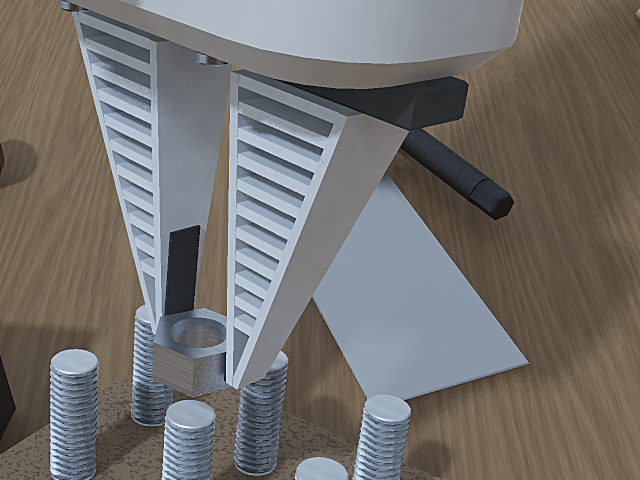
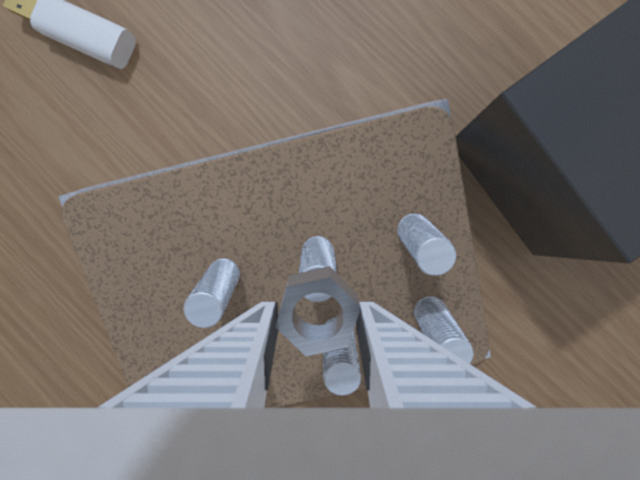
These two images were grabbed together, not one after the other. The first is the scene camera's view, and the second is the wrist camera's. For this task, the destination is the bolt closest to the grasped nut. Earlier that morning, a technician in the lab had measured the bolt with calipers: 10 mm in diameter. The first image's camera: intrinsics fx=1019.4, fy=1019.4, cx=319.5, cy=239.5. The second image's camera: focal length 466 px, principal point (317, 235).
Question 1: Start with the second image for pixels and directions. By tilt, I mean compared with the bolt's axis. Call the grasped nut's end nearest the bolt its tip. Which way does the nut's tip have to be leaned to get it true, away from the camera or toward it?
Toward
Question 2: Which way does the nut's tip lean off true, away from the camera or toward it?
Away
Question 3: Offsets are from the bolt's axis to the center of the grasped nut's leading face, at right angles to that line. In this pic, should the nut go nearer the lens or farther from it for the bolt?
Nearer
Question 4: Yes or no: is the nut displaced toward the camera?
No
